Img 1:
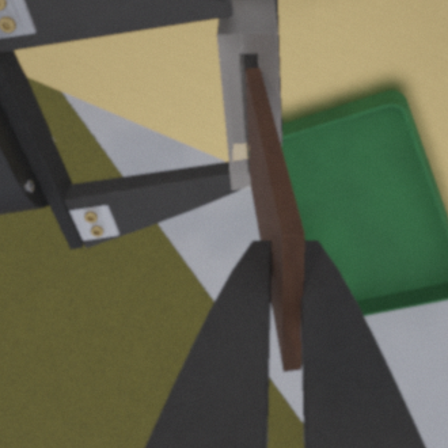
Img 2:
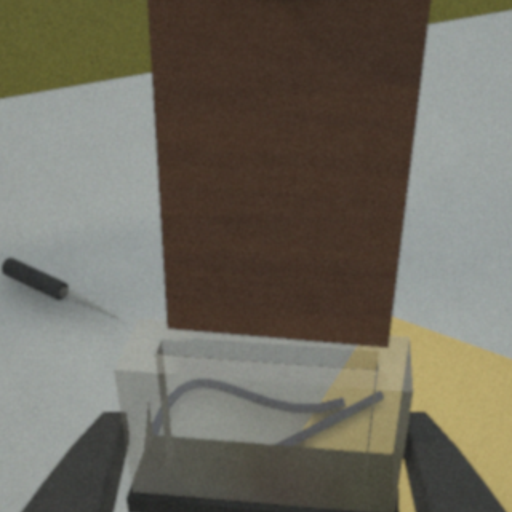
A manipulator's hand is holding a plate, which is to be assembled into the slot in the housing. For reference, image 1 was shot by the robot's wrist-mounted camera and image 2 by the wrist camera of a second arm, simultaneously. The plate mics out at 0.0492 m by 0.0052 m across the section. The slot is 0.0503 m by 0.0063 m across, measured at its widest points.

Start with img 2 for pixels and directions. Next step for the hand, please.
Swing the plate's rear end 5° nearer to the camera, pivoting on its tip. Shift the plate 2.4 mm to the left. Then push it straight in.

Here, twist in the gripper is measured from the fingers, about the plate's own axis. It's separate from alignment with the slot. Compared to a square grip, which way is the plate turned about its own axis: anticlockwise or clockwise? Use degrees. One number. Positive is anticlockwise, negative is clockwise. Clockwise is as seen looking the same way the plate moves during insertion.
0
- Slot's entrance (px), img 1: (252, 117)
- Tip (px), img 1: (255, 130)
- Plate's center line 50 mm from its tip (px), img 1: (271, 209)
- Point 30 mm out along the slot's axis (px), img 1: (253, 160)
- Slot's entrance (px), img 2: (266, 352)
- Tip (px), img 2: (277, 333)
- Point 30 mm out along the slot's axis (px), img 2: (267, 232)
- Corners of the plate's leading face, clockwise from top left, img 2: (172, 319), (388, 337), (388, 348), (167, 329)
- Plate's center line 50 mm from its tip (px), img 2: (284, 98)
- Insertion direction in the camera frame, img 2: [-0.01, 0.80, 0.60]
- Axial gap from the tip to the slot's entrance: 5.1 mm
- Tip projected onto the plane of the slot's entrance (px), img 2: (277, 351)
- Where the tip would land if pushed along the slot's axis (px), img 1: (254, 123)

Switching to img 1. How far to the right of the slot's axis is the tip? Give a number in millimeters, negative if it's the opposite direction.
0.7
